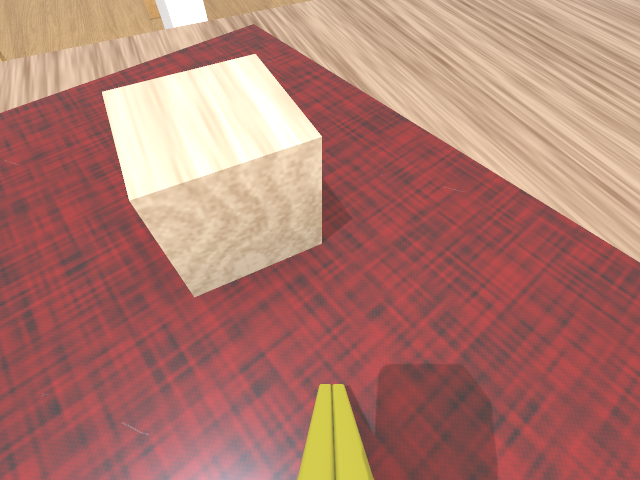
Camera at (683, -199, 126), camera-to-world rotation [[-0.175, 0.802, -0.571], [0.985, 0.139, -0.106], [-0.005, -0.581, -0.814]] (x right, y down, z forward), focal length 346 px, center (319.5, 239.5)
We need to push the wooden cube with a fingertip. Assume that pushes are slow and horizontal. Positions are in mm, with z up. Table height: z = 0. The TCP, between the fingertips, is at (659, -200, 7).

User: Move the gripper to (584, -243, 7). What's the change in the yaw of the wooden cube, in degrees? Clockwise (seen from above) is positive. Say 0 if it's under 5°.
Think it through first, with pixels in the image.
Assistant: The push goes from (331, 393) to (263, 203).
In the image, it goes mostly up.
The center of mass is at (224, 176). Projected to the push's height, it's at (235, 212).
The push's line passes right of the center of mass.
Pushing up, right of the center of mass, turns it counterclockwise.
Answer: -23
